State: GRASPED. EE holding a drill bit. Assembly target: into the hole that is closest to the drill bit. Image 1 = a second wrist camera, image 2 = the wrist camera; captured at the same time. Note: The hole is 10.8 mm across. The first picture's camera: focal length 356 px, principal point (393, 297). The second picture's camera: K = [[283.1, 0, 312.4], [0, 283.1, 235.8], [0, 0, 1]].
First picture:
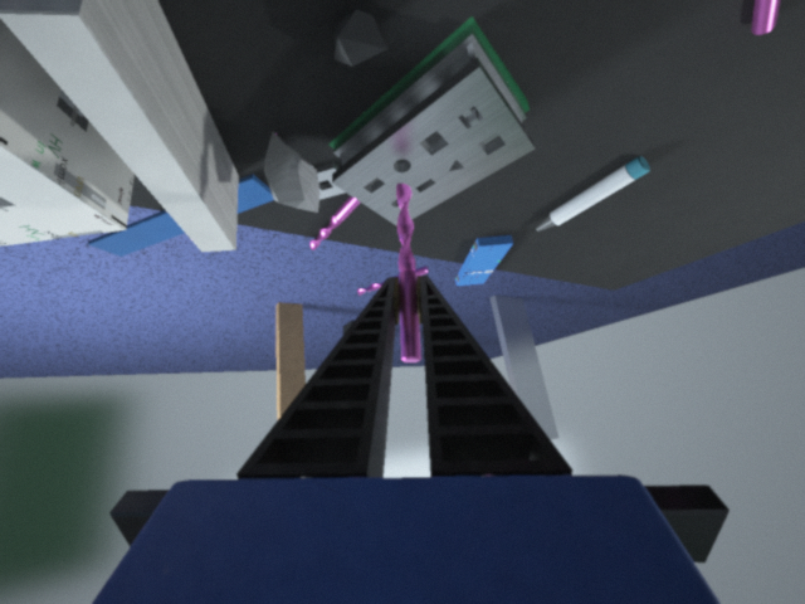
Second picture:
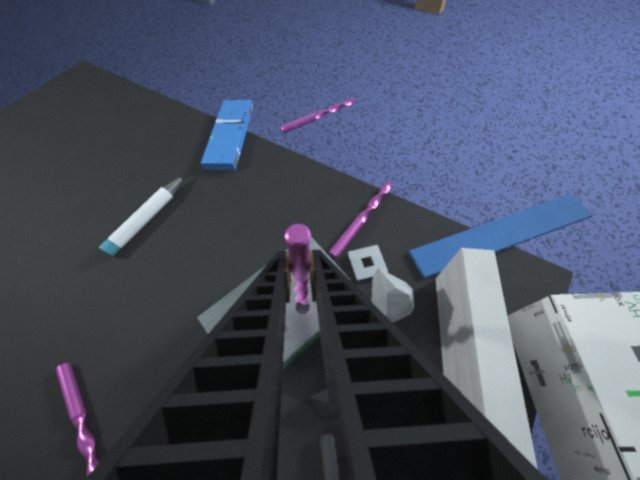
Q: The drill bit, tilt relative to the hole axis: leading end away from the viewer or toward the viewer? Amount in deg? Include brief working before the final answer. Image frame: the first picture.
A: If it were straight, the drill bit would be seen about 47° from end-on
It's seen about 50° from end-on
Its rear end leans 50 - 47 = 3° away from the viewer, so its leading end points toward the viewer
Final answer: 3° toward
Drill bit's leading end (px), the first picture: (403, 186)
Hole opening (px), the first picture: (402, 166)
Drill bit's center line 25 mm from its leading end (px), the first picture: (405, 221)
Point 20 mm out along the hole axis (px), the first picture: (403, 191)
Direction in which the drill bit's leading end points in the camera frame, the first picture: [-0.02, -0.92, 0.39]
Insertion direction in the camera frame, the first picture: [-0.03, -0.90, 0.43]
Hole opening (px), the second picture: (302, 306)
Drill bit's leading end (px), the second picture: (301, 300)
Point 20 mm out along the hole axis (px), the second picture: (301, 301)
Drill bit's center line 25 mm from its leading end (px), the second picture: (301, 290)
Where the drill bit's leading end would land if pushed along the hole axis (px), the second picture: (302, 303)
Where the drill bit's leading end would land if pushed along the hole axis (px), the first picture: (402, 168)
